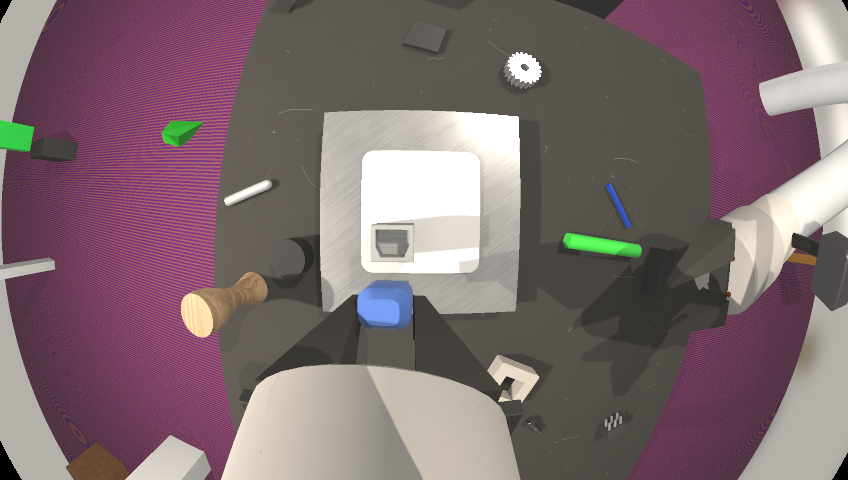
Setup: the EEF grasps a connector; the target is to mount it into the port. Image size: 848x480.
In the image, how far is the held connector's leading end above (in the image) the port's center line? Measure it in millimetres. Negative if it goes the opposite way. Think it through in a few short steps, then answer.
Tip at [392, 293], port at [392, 243]
Gap along the axis ≈ 3.0 mm
Pushed straight in, it lands at [393, 291]
Its miss has a component of 48.3 px toward the bottom of the picture
Scale that way ≈ 1.75 px/mm
Offset = 48.3 / 1.75 = 27.6 mm
Answer: -27.6
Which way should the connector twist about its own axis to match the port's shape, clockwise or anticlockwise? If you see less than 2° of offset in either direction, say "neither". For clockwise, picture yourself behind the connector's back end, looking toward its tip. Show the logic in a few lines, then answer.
Across its tip, its midline runs from [376, 292] to [409, 293]
Matched to the port, that would run from [376, 292] to [409, 293]
So it's rolled about 0°
Answer: neither
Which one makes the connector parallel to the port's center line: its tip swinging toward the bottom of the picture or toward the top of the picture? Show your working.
Tip at [392, 293]
30 mm back along its center line: [386, 305]
If it were straight, that would be at [388, 309]
The difference has a component of 4.0 px toward the top of the picture
At about 2.04 px/mm, that's 4.0 / 2.04 = 2.0 mm
Its back end leans asin(2.0 / 30) = 4° that way, so its tip points toward the bottom of the picture
Answer: up
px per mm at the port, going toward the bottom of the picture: 1.8
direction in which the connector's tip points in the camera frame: [-0.01, 0.01, 1.00]
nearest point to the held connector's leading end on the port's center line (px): [391, 244]
